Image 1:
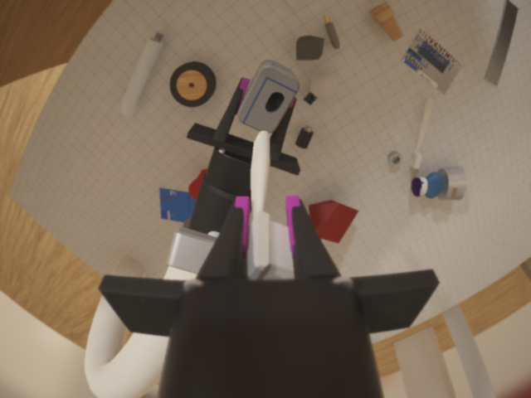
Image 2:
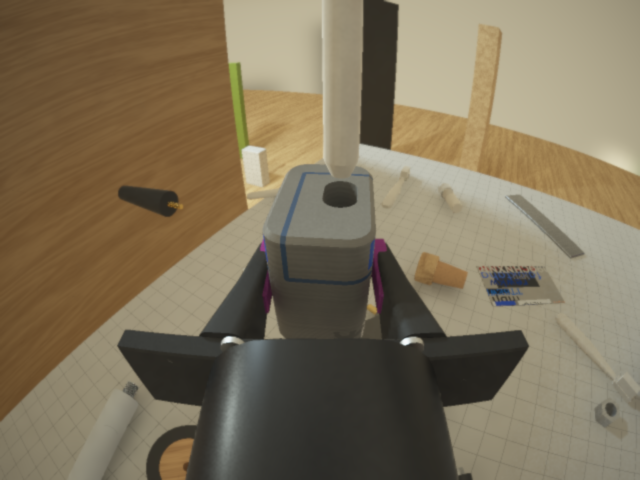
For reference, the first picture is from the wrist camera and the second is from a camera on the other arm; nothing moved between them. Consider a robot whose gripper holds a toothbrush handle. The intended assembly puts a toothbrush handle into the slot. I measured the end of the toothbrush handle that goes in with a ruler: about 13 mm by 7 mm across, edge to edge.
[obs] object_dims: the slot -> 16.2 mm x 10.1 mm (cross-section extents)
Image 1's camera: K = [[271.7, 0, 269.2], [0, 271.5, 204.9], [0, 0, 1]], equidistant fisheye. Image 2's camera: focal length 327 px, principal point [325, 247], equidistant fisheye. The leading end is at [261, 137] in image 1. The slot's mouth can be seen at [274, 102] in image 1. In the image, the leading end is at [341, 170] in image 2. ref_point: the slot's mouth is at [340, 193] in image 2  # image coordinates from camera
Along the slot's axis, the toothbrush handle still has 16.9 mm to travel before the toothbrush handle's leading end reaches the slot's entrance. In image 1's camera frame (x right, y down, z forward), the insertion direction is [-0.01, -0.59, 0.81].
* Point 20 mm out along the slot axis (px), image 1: [275, 111]
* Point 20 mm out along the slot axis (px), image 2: [341, 128]
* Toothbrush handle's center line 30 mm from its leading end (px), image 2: [343, 25]
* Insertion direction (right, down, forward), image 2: [0.00, 0.78, 0.62]
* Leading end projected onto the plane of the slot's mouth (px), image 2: [340, 234]
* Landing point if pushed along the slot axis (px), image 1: [262, 128]

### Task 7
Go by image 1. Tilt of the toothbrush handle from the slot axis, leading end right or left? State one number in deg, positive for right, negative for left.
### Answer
0

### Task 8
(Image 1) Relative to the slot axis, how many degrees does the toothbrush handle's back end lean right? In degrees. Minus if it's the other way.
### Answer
0

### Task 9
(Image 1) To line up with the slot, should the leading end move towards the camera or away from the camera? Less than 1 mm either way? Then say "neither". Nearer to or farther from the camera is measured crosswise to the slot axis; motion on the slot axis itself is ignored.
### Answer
Towards

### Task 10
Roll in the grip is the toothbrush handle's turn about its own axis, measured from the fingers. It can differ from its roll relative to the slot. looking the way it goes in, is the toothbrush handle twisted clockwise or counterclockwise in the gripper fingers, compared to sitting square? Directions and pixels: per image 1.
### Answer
clockwise

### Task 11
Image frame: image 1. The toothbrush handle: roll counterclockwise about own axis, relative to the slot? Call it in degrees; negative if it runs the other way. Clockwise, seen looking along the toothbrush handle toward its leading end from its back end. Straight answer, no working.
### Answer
0
